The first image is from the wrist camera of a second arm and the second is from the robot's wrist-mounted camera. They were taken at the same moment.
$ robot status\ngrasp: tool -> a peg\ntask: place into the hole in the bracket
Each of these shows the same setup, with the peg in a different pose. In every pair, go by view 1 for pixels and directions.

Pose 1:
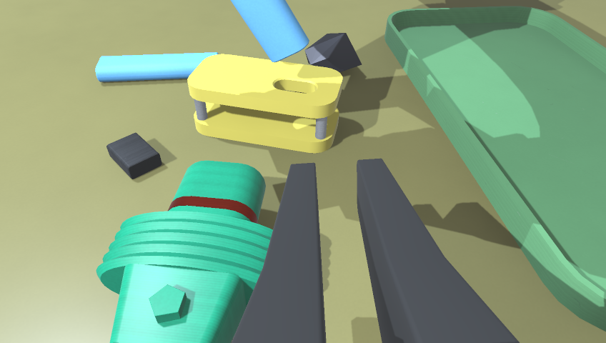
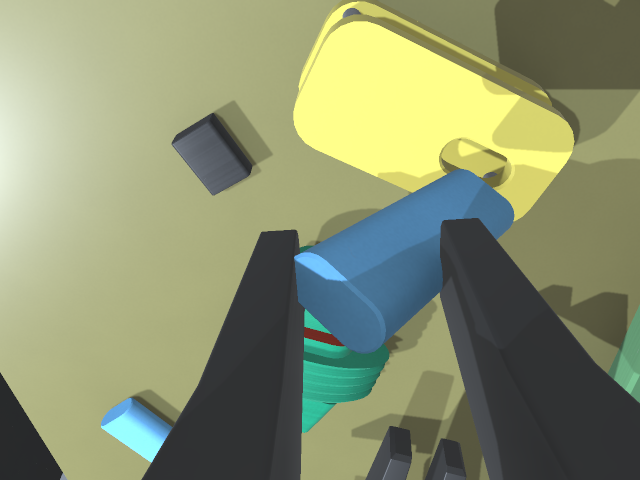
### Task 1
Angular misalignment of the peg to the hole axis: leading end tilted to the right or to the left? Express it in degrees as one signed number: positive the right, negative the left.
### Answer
+32
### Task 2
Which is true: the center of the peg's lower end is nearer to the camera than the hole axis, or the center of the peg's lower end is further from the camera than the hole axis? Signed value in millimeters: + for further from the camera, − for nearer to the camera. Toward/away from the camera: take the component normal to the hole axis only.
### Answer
-1.6
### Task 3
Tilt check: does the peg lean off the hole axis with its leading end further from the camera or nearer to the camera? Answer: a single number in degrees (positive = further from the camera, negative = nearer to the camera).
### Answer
-6
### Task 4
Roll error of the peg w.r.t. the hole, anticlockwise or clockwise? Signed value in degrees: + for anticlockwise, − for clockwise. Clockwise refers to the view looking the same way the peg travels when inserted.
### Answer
-2
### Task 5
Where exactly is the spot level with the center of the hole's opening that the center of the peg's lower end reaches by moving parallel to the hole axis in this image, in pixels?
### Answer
[290, 86]

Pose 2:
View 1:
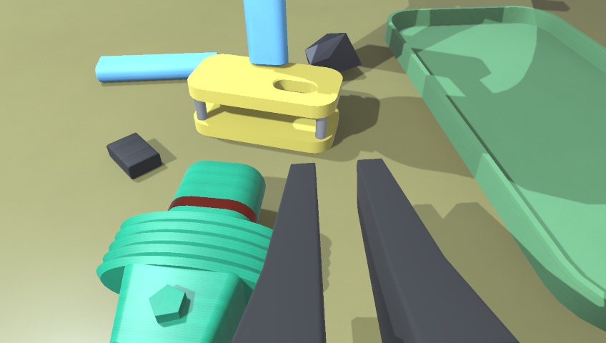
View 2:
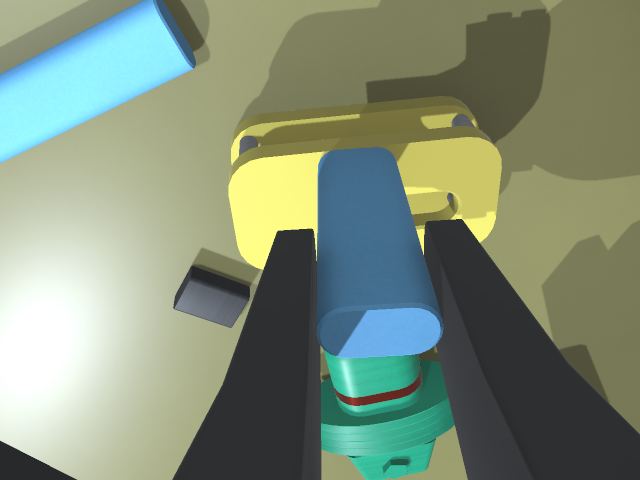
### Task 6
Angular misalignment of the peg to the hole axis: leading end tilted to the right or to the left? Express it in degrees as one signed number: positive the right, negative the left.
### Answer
+3
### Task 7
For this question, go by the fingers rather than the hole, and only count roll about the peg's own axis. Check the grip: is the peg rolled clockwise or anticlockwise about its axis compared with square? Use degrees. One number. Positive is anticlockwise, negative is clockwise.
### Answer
0
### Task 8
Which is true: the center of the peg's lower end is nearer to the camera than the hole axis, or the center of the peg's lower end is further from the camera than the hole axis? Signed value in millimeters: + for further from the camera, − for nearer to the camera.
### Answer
+19.8
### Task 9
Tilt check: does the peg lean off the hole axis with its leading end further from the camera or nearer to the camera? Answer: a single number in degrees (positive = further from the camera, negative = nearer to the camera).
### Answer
-8
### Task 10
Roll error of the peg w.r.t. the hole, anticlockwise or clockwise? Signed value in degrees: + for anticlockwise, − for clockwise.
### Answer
0
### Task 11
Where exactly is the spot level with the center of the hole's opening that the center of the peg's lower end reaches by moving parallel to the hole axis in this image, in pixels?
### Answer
[269, 64]

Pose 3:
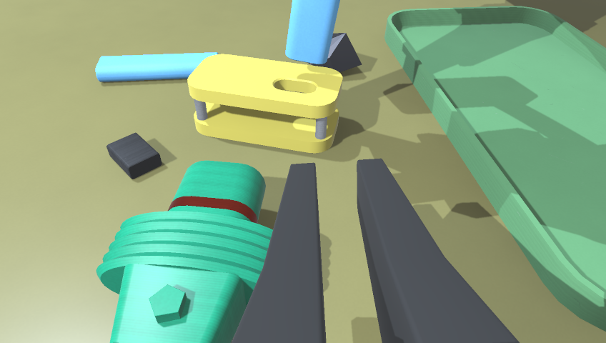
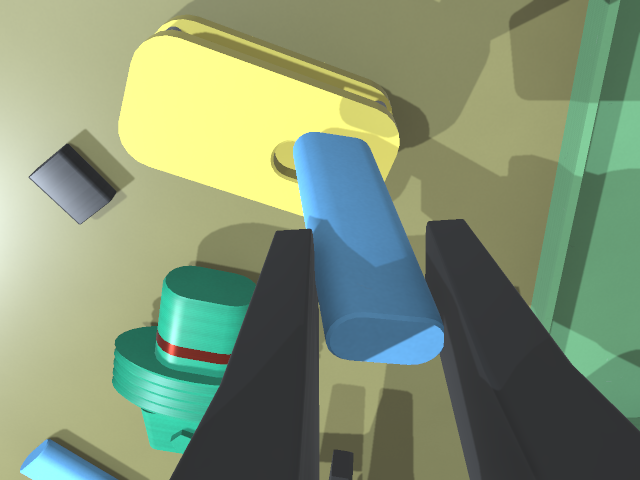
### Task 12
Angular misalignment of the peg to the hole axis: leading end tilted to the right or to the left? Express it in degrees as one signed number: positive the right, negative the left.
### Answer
-7
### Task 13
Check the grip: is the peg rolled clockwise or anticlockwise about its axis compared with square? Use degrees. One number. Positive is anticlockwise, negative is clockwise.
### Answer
-16
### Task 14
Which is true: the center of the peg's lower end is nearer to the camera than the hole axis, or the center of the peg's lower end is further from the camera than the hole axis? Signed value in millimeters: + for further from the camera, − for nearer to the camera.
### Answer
+8.4
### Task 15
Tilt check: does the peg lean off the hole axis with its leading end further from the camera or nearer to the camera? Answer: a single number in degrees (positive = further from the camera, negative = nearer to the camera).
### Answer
+2
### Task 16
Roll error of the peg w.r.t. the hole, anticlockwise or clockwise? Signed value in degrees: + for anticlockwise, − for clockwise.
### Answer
+8
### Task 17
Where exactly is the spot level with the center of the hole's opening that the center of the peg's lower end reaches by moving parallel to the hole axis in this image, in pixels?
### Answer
[305, 76]

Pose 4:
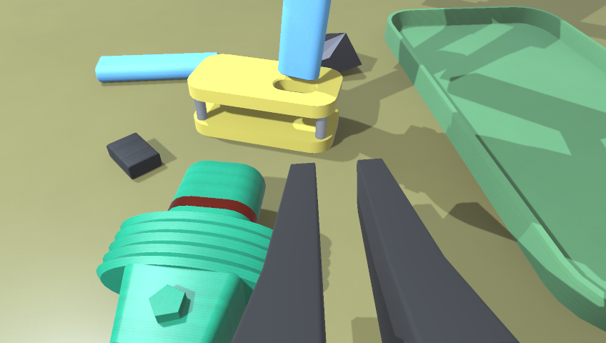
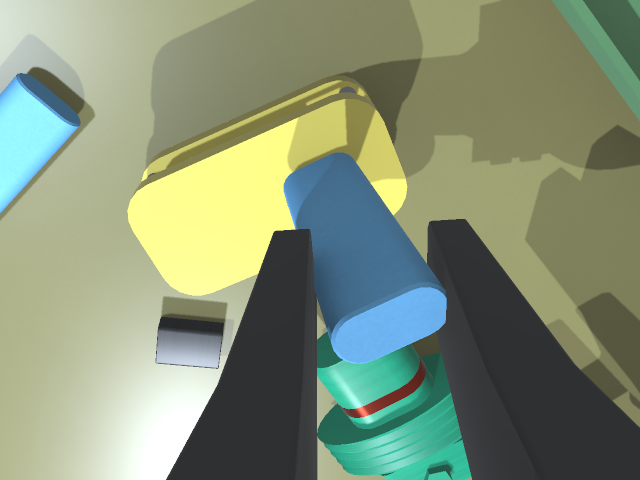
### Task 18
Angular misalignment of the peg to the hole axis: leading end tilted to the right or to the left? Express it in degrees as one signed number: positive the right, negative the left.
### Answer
-5
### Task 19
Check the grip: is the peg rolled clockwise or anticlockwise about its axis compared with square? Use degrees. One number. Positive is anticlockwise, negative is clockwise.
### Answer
+19
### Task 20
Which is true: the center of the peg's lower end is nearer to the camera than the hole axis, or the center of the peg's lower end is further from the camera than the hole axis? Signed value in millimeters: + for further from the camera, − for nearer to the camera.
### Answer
+4.7
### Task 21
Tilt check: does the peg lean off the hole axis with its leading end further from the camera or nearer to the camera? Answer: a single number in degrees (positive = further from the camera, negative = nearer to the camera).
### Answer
+1
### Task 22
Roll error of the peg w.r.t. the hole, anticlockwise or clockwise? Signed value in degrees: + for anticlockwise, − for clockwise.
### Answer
0
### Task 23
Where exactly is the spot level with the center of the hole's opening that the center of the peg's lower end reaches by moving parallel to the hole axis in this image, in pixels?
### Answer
[298, 80]

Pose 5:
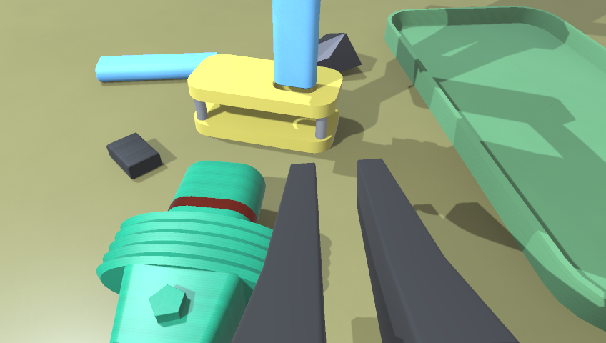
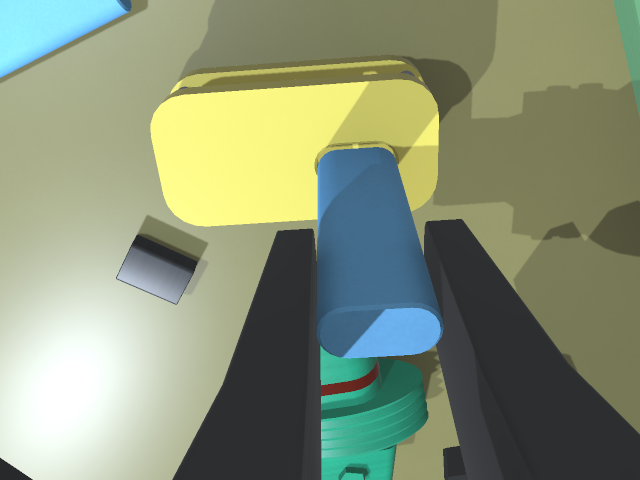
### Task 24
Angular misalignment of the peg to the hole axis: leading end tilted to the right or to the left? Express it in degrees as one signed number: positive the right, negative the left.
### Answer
0
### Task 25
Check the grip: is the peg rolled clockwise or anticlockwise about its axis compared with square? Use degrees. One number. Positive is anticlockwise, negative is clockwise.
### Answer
0
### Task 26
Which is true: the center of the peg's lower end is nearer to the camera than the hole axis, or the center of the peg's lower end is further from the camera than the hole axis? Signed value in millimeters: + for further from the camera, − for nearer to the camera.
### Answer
0.0
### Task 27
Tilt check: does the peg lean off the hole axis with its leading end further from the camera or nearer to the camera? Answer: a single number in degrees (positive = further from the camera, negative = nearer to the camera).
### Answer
0
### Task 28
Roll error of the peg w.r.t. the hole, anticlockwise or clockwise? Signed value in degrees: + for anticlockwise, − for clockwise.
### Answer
0
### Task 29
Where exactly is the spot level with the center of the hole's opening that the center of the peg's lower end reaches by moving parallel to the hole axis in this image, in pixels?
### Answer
[295, 85]

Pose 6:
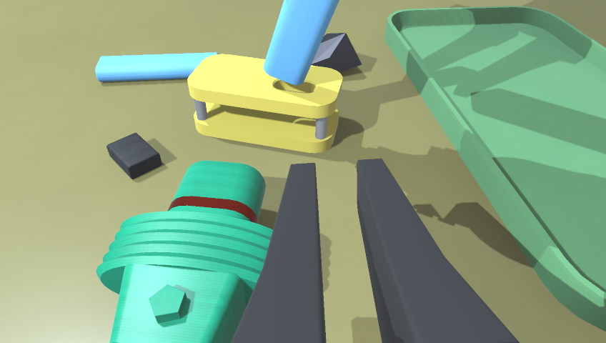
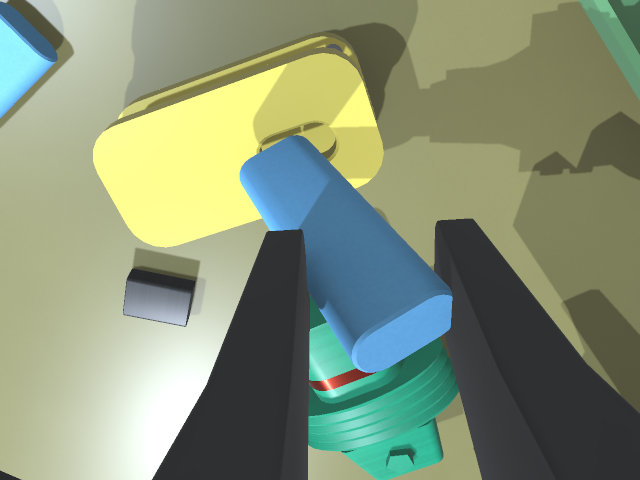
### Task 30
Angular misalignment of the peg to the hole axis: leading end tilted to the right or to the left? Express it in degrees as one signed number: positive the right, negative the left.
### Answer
-16
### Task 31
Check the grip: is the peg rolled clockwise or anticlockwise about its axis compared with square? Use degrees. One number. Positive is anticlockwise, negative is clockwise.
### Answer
+18
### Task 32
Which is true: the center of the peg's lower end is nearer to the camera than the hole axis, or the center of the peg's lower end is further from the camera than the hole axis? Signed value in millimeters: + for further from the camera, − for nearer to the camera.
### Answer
+1.4
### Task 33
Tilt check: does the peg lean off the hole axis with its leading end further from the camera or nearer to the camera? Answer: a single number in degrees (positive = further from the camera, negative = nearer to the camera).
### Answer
+15
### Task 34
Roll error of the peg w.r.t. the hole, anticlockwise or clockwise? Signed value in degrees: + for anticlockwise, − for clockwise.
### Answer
+4
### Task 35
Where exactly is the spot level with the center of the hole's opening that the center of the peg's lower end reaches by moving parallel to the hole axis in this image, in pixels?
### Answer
[283, 83]
